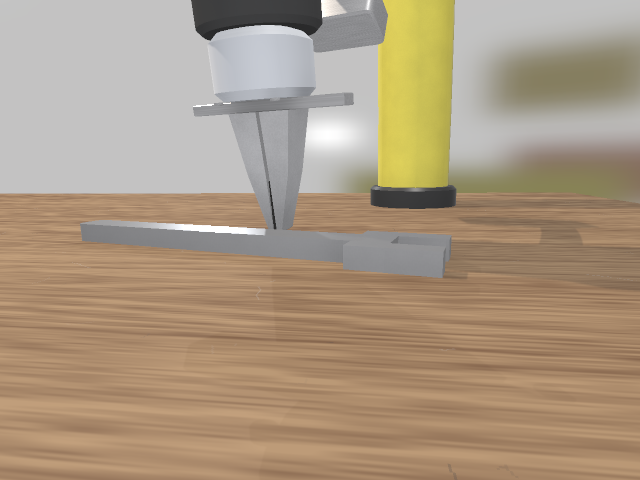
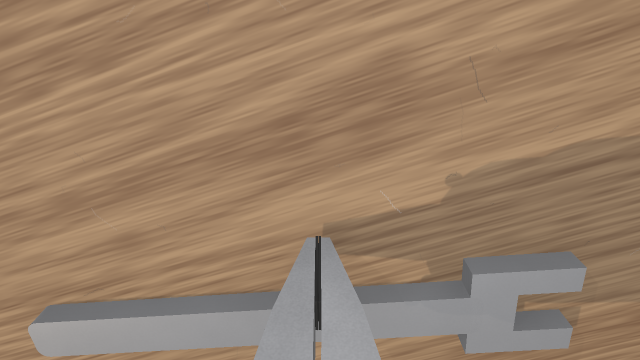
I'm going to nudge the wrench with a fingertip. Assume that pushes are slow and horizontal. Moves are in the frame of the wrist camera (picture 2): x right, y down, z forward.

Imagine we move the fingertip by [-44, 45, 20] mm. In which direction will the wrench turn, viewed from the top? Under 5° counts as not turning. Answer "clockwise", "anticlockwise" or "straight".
anticlockwise

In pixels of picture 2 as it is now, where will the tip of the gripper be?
[215, 347]
